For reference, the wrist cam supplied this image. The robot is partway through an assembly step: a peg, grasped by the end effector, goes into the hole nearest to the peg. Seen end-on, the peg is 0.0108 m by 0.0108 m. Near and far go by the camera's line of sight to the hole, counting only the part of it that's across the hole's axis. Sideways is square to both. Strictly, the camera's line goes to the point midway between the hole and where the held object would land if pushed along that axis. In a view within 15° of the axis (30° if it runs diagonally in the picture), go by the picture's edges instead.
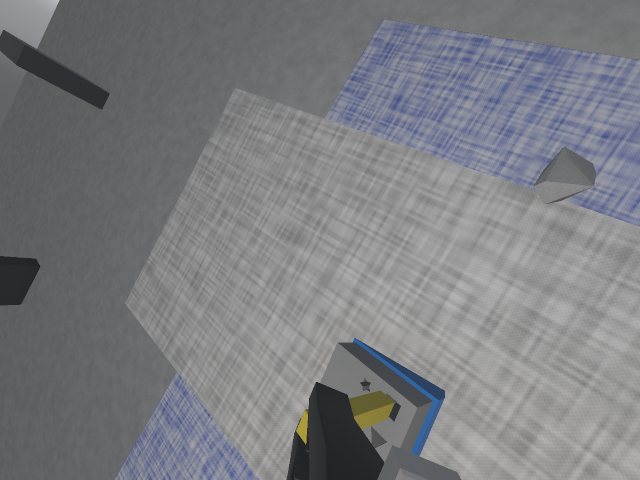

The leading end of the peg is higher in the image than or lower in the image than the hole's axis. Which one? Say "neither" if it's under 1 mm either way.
Higher
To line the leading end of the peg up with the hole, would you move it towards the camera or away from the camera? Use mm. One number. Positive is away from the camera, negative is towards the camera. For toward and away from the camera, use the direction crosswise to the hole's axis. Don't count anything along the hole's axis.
-1.8
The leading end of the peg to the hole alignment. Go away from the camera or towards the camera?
Towards
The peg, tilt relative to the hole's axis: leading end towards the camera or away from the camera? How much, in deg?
0°
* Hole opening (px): (390, 407)
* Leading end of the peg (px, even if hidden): (384, 404)
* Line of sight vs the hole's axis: 31°
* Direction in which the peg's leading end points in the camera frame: [0.67, 0.27, 0.70]
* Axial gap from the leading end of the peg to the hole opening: 2.4 mm
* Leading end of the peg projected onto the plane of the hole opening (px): (386, 403)
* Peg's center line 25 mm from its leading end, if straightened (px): (362, 411)
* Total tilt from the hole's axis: 0°
